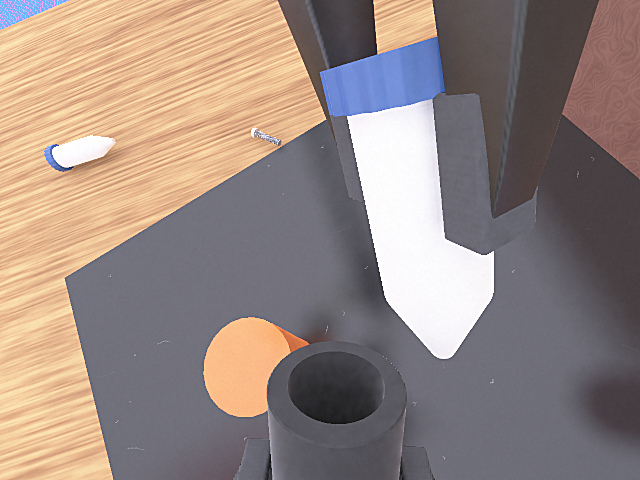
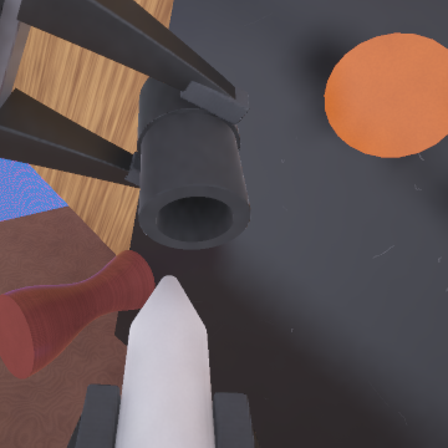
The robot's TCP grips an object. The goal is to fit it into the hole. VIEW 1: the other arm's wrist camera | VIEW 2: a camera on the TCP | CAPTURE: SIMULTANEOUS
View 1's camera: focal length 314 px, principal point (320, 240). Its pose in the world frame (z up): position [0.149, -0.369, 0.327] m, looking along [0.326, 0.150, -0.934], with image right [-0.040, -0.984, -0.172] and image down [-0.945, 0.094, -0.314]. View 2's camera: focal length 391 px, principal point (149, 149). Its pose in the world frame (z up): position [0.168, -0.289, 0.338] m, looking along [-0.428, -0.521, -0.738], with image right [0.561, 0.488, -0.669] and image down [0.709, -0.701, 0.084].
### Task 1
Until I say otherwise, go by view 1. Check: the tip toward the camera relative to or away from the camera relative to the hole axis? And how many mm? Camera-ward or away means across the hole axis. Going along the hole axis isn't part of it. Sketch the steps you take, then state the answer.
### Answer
View 1: tip at (442, 349), hole at (336, 382)
View 2: tip at (169, 281), hole at (194, 220)
Let g be the gap along the axis, d the offset away from view 1's camera, and s the offset to the right in view 1
s ≈ 24.9 mm
In view 1 it looks 8.4 mm out along the axis: 0.74 g + 0.66 d - 0.13 s = 8.4
In view 2 it looks -10.1 mm across the axis (right is positive): 0.71 d - 0.71 s = -10.1
Solving: g = 6.2 mm, d = 10.7 mm
Answer: 10.7 mm away

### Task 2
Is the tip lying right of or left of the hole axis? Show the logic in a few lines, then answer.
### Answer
Tip at (442, 349), hole at (336, 382)
Gap along the axis ≈ 6.4 mm
Pushed straight in, it lands at (439, 370)
Its miss has a component of 103.1 px right
Scale that way ≈ 4.14 px/mm
Offset = 103.1 / 4.14 = 24.9 mm
Answer: right

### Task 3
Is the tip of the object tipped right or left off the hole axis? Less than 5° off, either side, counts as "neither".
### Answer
right

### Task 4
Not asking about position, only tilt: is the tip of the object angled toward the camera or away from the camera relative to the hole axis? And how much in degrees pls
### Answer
13° away
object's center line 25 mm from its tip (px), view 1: (433, 268)
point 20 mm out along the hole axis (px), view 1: (336, 310)
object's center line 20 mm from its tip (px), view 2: (168, 333)
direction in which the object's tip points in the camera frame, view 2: [0.07, -0.46, 0.88]
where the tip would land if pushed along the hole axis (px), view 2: (169, 264)

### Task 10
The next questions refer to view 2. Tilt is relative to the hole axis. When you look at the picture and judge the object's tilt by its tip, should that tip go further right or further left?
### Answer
The tip should go further left.

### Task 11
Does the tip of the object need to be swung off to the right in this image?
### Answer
No.
